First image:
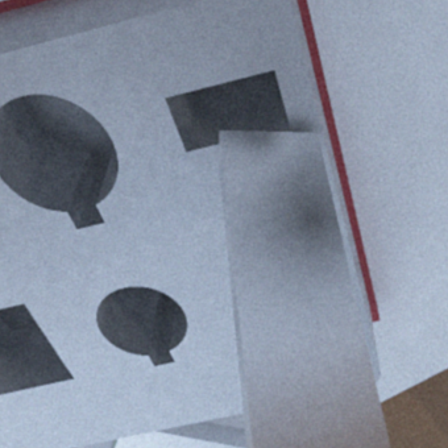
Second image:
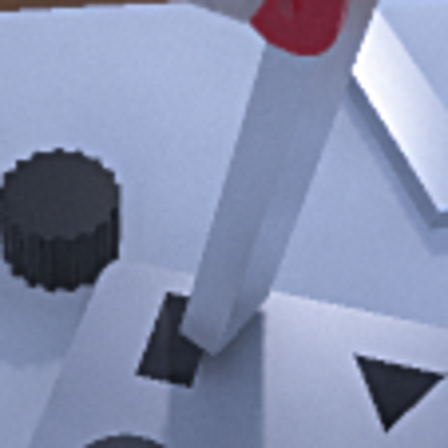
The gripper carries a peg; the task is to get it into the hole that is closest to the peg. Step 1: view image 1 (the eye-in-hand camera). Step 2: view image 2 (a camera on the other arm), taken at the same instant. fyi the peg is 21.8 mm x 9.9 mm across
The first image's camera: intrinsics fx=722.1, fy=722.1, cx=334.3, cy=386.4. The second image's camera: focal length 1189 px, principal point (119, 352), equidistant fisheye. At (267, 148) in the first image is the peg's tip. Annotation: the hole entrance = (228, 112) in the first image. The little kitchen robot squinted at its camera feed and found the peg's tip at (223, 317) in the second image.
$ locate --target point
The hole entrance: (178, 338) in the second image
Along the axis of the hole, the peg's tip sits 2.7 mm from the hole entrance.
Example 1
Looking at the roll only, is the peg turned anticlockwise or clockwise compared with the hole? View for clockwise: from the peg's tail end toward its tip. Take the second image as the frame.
Clockwise

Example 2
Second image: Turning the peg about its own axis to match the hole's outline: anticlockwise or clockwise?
Anticlockwise

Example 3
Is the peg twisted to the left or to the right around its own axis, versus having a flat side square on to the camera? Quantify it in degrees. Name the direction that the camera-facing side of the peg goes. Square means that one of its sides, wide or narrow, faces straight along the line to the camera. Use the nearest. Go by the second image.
19° left

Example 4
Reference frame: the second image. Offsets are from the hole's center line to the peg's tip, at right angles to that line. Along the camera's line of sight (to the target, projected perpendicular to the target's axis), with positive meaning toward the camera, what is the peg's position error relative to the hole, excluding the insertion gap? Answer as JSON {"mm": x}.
{"mm": -3.6}

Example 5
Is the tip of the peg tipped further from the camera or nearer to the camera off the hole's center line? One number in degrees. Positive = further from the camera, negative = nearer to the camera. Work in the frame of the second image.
1
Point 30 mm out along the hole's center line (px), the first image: (223, 178)
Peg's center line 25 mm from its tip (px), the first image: (279, 222)
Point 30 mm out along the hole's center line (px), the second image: (175, 251)
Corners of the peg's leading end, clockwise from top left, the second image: (232, 283), (260, 302), (213, 354), (184, 334)
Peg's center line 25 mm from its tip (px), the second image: (247, 246)
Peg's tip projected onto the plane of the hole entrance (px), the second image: (222, 325)
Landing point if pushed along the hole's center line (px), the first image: (267, 142)
